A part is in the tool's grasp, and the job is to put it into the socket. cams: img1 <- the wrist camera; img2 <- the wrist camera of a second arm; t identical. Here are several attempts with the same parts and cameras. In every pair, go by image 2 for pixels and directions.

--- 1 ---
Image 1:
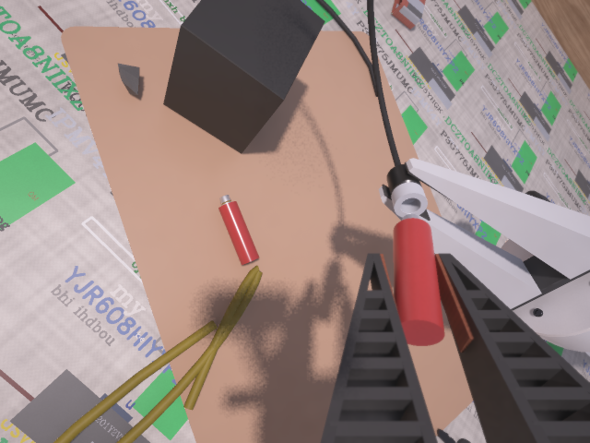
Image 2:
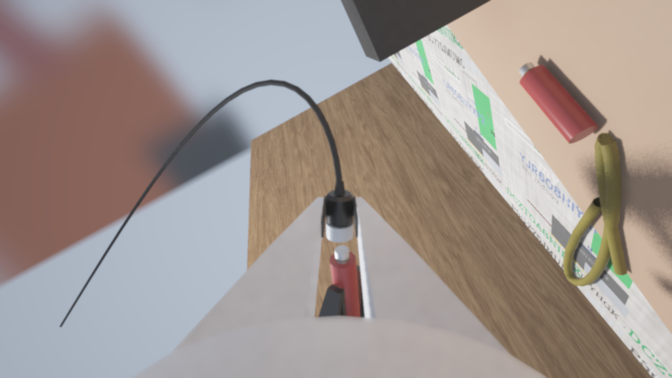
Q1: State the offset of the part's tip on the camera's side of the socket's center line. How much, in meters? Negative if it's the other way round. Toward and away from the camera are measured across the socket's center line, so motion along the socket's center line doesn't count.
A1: -0.001

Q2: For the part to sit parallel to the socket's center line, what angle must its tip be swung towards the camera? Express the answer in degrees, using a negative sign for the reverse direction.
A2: -7

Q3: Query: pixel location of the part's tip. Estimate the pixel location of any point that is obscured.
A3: (341, 249)

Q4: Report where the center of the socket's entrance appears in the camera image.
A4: (339, 235)

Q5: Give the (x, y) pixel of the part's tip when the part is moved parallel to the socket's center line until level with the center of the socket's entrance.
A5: (341, 234)

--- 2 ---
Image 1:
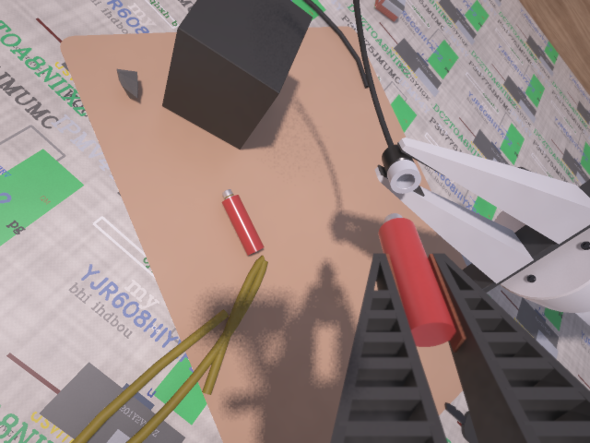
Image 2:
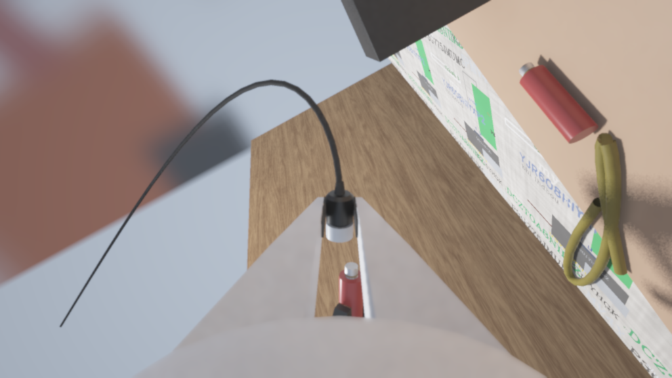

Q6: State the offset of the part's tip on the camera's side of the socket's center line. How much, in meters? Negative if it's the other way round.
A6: -0.009

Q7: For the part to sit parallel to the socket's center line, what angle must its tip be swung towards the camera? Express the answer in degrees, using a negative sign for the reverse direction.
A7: 0

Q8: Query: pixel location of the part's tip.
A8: (351, 265)

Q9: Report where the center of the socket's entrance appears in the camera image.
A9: (339, 235)

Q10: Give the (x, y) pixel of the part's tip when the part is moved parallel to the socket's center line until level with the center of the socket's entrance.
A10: (352, 227)

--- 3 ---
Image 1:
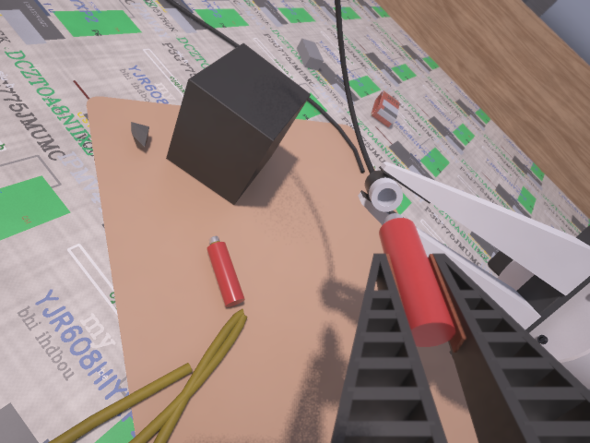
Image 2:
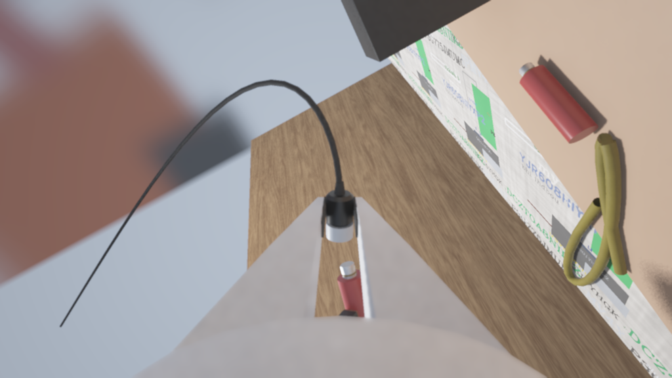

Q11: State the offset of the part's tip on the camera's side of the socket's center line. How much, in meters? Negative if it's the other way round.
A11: 0.002

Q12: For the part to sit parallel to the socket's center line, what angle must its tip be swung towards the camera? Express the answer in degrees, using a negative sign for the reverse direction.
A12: 13

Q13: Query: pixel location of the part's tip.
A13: (346, 264)

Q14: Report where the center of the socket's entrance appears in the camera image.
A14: (339, 235)

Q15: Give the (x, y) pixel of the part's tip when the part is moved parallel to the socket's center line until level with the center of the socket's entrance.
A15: (347, 237)

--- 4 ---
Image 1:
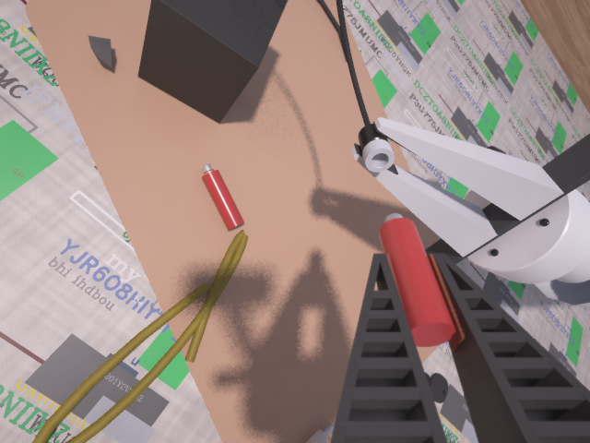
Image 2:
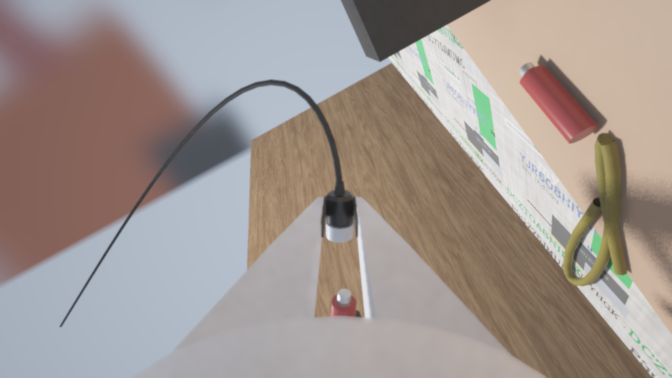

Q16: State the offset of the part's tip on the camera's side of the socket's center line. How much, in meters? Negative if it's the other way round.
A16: 0.000

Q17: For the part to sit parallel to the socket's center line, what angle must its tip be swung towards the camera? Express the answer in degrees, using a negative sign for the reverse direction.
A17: -4

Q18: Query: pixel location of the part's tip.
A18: (344, 293)

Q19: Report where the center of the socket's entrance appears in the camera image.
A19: (339, 235)

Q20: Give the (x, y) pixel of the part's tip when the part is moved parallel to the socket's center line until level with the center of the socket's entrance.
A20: (345, 235)

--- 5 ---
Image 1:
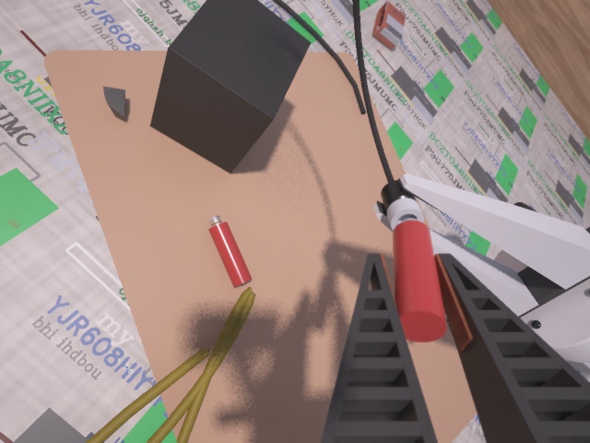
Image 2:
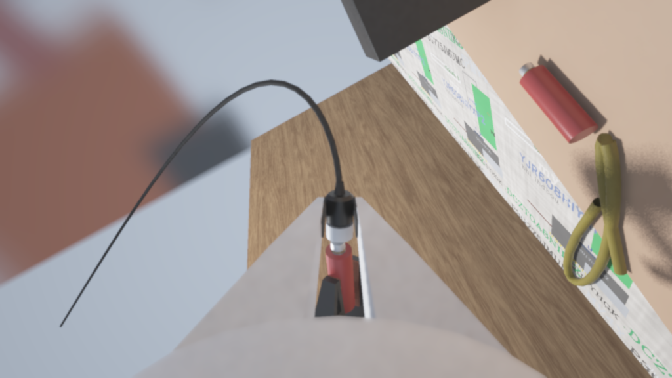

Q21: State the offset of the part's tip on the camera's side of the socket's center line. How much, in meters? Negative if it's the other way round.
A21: -0.001

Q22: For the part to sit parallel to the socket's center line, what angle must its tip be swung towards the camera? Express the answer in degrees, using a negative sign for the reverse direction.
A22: -12

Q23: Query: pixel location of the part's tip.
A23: (337, 240)

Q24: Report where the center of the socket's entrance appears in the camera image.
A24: (339, 235)

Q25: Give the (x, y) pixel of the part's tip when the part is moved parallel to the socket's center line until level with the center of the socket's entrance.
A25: (337, 234)
